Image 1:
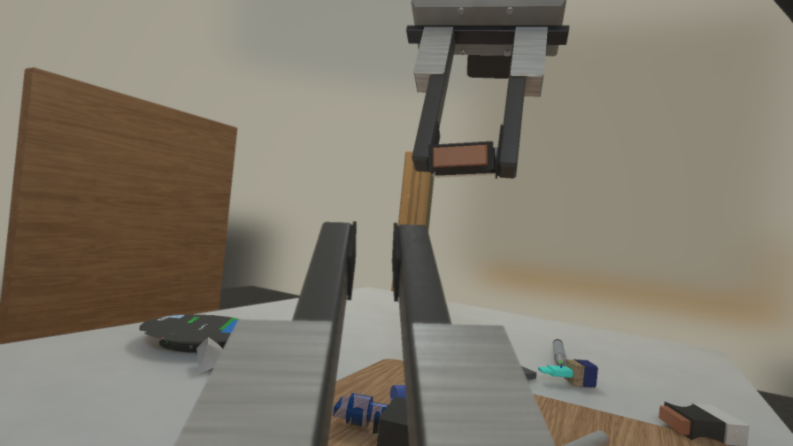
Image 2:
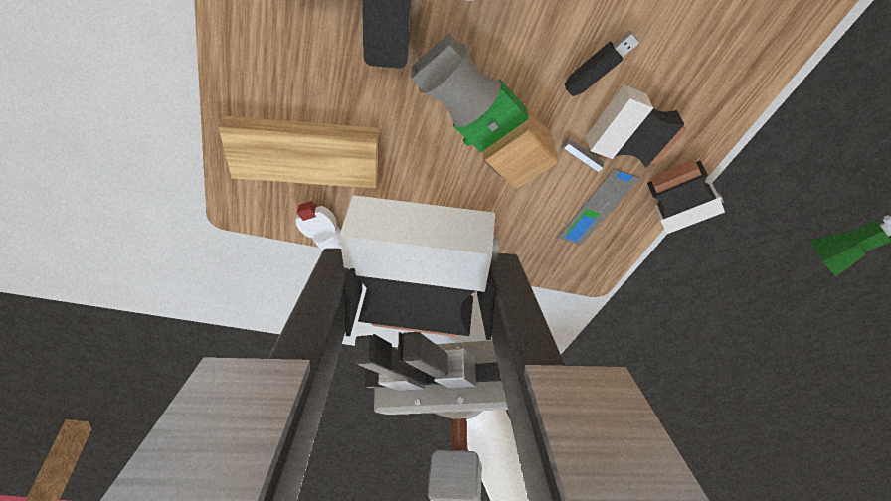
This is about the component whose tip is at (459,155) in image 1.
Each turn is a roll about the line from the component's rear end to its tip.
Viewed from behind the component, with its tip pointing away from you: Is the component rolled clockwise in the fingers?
Yes
